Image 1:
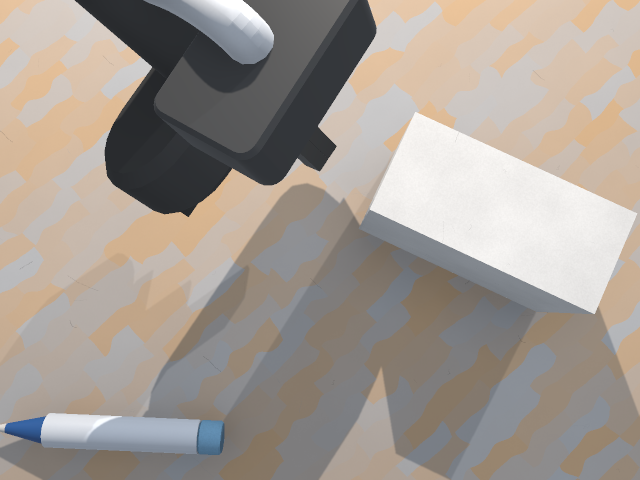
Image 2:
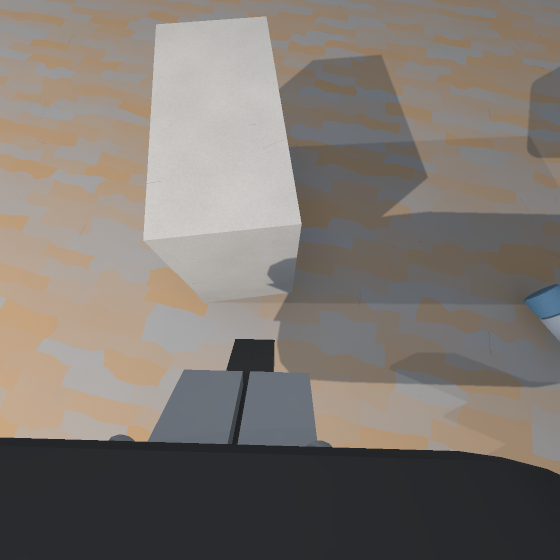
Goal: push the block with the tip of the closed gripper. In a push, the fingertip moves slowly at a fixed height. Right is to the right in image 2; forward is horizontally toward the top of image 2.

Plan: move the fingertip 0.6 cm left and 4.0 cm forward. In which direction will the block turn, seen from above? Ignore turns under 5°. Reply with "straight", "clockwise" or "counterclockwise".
straight

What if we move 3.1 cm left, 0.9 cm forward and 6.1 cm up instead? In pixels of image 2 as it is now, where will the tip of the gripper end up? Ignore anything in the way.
(73, 271)

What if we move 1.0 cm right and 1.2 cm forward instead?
(280, 319)

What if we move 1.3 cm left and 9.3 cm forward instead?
(236, 164)

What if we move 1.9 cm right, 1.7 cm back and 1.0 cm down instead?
(302, 394)

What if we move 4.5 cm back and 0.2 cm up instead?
(251, 485)
